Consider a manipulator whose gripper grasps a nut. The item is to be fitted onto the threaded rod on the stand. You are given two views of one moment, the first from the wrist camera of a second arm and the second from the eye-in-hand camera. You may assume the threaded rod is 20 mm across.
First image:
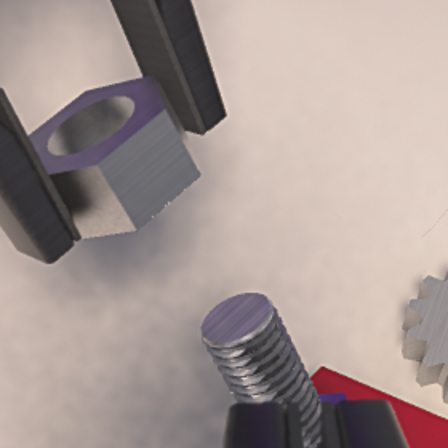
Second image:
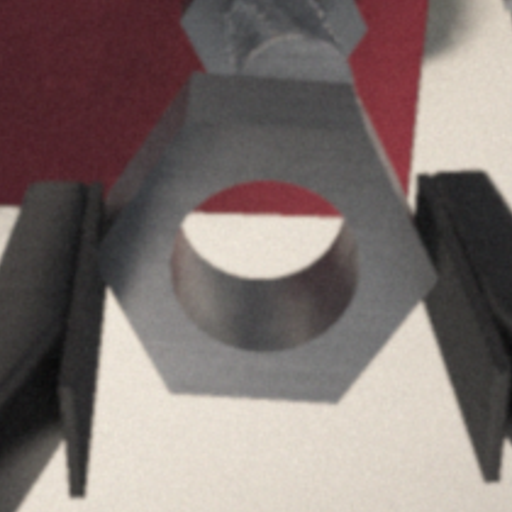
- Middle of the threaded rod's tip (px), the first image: [235, 317]
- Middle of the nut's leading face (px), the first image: [129, 189]
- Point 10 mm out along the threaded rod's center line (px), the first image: [219, 286]
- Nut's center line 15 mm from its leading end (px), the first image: [95, 133]
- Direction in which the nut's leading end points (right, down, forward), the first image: [0.38, 0.71, 0.59]
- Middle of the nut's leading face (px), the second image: [261, 203]
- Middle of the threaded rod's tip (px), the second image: [294, 93]
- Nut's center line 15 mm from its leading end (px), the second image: [264, 259]
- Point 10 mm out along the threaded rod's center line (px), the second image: [301, 113]
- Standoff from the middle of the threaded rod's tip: 44.7 mm
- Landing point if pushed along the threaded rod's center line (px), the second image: [243, 90]
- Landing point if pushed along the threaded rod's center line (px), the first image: [211, 338]
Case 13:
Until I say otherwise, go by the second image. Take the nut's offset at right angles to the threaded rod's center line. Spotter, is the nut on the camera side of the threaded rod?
Yes
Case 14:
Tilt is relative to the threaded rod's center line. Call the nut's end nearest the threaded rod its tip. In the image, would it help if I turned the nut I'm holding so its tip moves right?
No
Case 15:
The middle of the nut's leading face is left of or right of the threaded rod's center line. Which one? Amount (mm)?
Left, 7.9 mm
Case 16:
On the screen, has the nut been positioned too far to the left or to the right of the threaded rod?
It has been positioned too far to the left.
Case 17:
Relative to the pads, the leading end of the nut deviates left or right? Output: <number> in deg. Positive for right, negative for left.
2
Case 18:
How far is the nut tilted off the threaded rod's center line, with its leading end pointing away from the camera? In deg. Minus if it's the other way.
0
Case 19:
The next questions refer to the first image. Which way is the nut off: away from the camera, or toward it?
toward
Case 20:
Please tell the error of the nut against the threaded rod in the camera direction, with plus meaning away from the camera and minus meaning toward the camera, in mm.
-3.2 mm
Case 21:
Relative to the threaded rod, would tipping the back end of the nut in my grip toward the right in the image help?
Yes
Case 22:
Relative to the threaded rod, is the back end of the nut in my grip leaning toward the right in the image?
No
